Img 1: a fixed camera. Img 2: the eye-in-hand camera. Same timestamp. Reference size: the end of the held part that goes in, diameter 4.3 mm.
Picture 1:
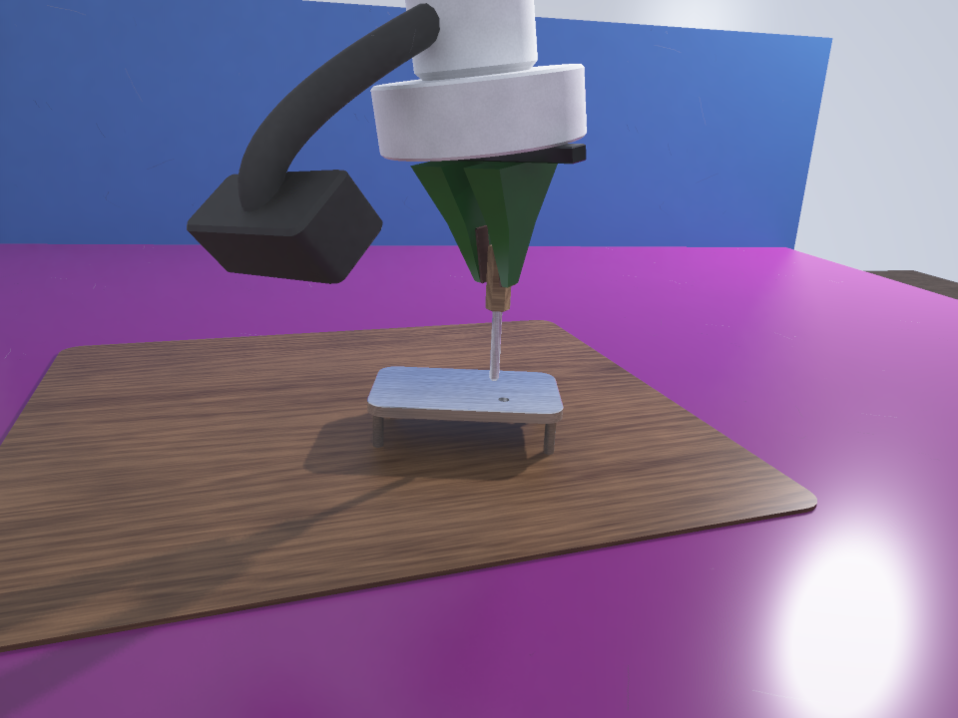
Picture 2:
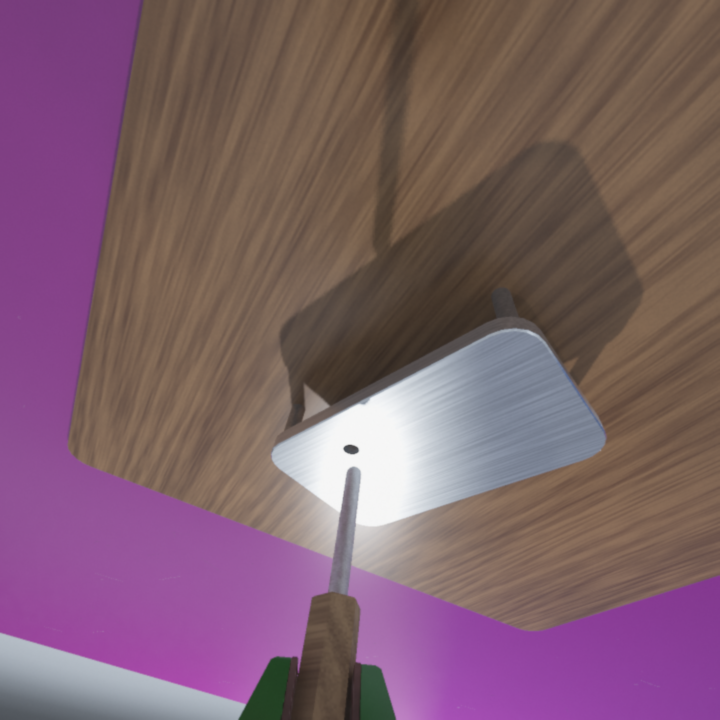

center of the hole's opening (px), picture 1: [503, 399]
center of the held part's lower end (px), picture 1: [494, 380]
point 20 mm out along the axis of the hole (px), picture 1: [506, 358]
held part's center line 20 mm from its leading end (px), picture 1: [496, 338]
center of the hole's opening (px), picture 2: [351, 449]
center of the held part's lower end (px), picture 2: [354, 467]
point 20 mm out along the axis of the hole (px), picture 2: [341, 510]
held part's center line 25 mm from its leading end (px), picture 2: [342, 559]
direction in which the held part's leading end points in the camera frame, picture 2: [0.10, -0.64, 0.76]
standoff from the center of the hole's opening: 10 mm
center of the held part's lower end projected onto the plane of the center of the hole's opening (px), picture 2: [358, 439]
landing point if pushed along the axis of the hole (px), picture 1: [492, 401]
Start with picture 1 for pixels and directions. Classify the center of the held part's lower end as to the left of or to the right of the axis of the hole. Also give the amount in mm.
5 mm left
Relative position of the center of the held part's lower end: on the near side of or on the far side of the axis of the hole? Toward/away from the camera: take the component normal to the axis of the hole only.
near side
